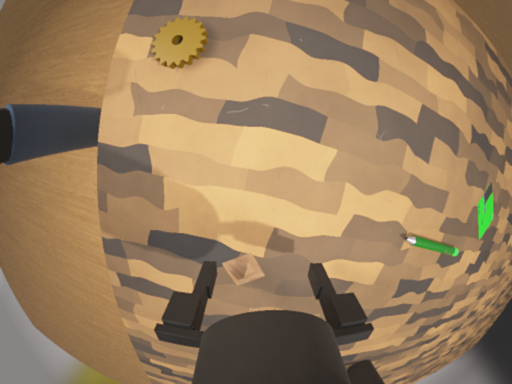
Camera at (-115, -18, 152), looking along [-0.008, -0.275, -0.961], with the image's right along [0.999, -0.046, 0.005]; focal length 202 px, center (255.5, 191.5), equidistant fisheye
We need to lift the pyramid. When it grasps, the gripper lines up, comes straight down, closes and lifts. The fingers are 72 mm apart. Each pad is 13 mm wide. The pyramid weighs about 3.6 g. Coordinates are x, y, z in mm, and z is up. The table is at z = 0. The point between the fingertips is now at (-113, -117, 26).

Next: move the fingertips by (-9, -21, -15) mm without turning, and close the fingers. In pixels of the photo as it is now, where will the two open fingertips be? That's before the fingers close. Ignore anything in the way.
(212, 275) and (292, 277)

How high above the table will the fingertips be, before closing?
11 mm

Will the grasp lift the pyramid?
No.

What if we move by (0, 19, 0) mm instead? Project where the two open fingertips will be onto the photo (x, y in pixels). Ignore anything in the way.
(213, 247) and (310, 249)
